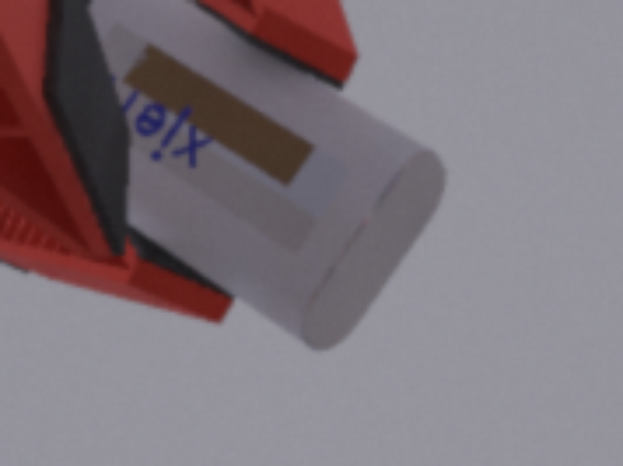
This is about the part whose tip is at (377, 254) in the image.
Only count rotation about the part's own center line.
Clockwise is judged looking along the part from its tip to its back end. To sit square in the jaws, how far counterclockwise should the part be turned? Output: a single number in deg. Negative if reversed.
13
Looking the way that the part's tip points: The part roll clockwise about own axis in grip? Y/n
no
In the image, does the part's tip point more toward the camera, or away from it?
toward
